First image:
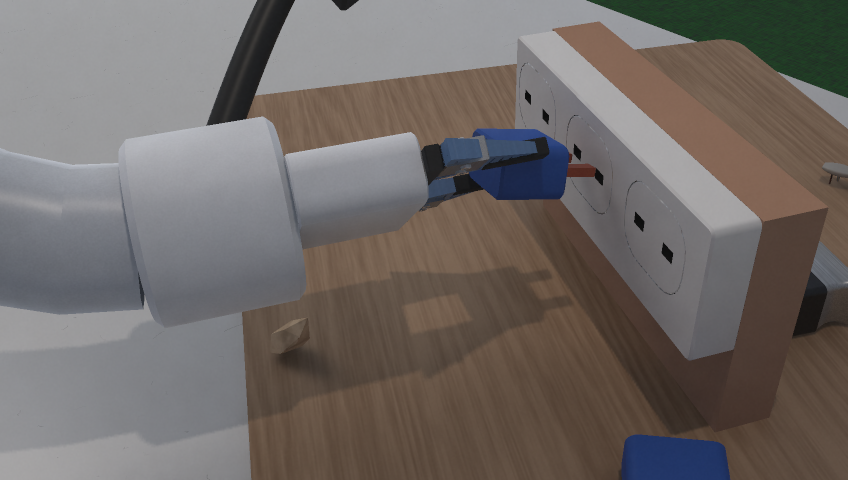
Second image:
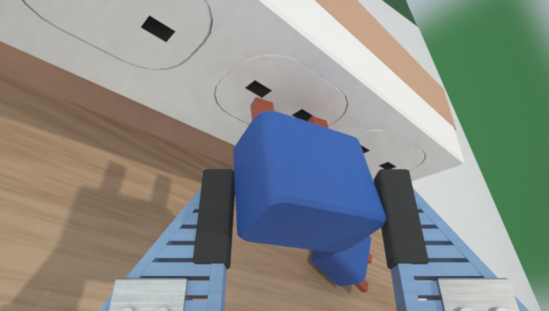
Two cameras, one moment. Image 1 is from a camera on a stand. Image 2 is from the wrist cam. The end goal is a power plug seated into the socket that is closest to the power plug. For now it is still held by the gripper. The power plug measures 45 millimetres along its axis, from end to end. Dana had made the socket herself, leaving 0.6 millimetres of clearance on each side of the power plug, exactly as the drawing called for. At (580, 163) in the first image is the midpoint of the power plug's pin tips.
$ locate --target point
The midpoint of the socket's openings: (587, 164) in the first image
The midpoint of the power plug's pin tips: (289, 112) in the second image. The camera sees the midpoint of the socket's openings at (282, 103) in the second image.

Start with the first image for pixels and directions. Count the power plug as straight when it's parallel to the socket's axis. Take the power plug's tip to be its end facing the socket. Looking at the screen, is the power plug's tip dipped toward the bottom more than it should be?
Yes
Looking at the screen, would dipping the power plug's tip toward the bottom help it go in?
No
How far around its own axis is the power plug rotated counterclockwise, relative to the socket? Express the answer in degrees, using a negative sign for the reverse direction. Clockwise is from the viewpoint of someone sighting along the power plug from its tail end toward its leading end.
13
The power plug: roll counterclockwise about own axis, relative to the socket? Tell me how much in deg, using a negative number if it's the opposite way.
13
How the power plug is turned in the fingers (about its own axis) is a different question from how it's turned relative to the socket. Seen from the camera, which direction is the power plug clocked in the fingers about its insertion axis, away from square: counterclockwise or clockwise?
clockwise
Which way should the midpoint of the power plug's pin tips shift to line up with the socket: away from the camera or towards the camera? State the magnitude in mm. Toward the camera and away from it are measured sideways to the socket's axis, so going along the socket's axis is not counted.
away, 2.4 mm
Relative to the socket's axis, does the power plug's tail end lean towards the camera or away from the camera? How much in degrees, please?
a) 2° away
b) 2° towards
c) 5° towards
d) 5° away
c
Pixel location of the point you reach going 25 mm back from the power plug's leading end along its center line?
(527, 163)
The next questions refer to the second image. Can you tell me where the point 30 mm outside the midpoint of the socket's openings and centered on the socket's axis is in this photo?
(283, 181)
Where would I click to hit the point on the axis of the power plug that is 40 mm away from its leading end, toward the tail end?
(310, 215)
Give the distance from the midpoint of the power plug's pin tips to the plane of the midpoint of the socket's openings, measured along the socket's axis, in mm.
4.3 mm
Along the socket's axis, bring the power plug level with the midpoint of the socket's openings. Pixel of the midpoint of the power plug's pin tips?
(289, 102)
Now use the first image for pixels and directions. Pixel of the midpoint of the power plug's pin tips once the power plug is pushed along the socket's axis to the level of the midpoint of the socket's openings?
(589, 161)
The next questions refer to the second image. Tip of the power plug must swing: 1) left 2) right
2
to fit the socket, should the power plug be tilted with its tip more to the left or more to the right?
right
